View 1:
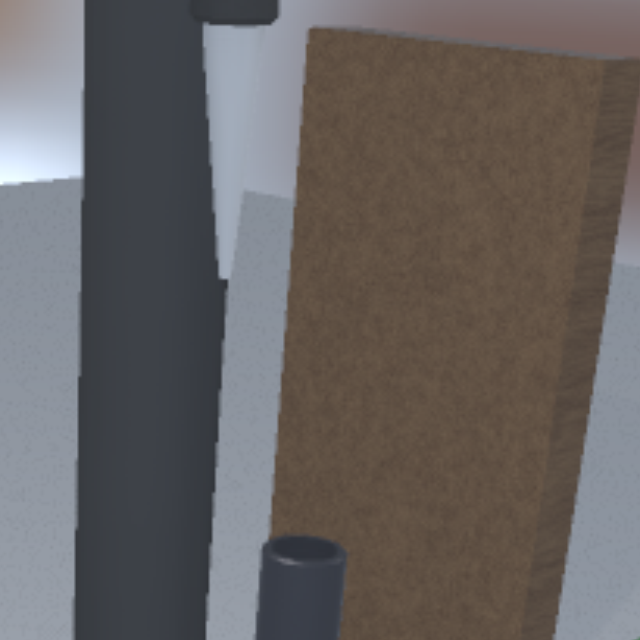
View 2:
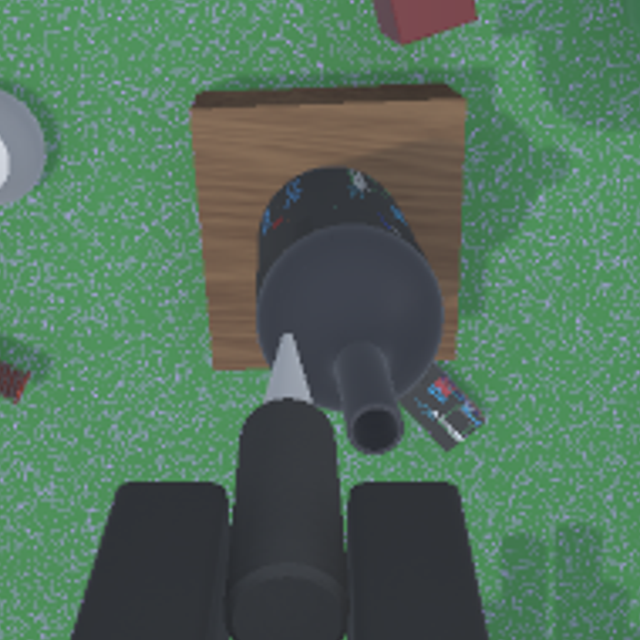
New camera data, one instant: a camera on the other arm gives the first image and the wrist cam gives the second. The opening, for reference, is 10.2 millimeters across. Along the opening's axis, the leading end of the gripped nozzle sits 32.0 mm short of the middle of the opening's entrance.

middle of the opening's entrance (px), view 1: (304, 548)
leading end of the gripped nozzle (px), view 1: (224, 277)
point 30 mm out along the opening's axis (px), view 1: (321, 347)
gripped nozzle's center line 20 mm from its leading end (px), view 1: (229, 146)
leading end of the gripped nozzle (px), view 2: (287, 338)
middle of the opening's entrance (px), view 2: (375, 430)
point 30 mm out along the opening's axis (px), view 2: (391, 496)
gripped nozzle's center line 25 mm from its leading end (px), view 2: (287, 399)
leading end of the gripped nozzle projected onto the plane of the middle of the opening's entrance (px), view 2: (284, 284)
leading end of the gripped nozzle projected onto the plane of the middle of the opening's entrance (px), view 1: (213, 471)

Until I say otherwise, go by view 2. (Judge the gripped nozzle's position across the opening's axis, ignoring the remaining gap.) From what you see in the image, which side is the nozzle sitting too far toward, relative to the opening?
The left

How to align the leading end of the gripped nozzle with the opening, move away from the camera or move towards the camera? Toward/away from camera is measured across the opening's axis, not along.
away

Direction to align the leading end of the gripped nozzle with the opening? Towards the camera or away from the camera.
away

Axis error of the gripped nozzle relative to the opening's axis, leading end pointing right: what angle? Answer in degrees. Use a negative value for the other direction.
1

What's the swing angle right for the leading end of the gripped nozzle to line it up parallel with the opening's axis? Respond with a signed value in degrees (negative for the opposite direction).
-1

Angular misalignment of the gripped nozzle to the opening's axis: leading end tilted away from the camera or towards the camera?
towards

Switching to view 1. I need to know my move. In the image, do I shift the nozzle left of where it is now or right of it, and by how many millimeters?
Right of it, 15.3 mm

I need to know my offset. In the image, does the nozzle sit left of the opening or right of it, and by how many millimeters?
Left of it, 15.3 mm
